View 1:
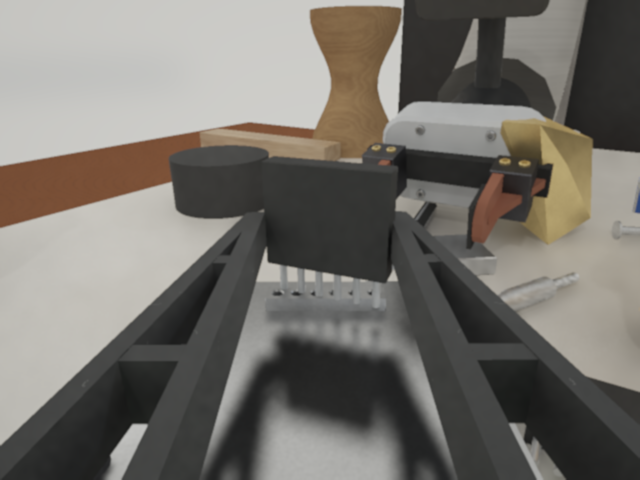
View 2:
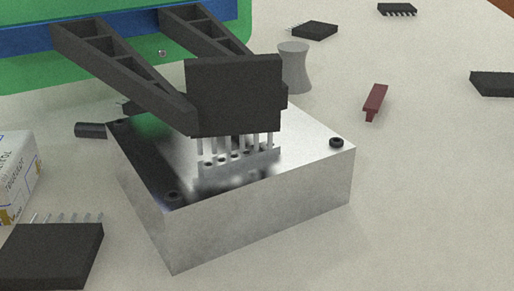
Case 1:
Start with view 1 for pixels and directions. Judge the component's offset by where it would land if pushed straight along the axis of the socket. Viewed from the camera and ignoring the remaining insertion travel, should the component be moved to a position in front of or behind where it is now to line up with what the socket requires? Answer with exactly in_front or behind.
behind
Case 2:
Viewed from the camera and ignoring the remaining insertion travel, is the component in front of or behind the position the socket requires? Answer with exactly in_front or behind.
in_front
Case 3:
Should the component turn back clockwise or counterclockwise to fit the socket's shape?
counterclockwise
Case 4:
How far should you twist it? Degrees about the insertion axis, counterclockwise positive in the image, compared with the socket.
+21
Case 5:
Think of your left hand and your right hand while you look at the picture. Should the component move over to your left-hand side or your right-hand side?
It should move over to the left-hand side.
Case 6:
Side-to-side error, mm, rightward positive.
0.7 mm
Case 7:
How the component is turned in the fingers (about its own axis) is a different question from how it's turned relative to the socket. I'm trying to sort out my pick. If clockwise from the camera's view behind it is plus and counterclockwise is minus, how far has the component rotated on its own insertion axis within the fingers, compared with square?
22°
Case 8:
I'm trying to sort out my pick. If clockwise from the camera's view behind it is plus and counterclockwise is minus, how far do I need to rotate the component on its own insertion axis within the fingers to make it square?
-22°
